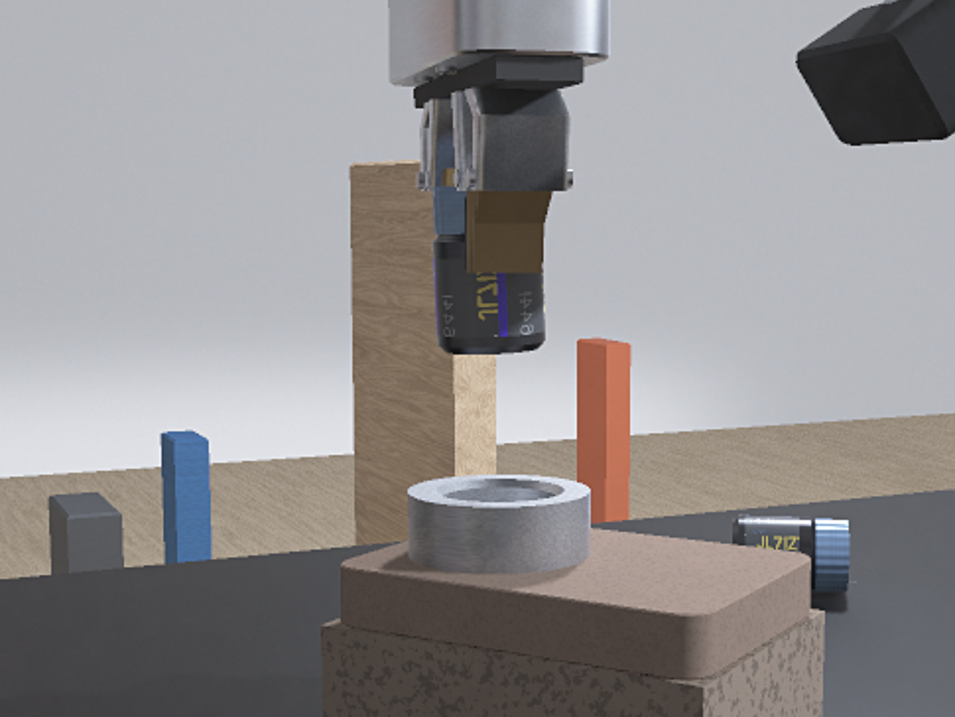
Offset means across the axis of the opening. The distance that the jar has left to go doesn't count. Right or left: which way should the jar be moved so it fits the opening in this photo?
right
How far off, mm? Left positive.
1.9 mm
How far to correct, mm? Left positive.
-1.9 mm
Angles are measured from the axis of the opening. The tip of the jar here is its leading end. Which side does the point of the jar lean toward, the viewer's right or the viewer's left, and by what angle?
The viewer's right, 2°
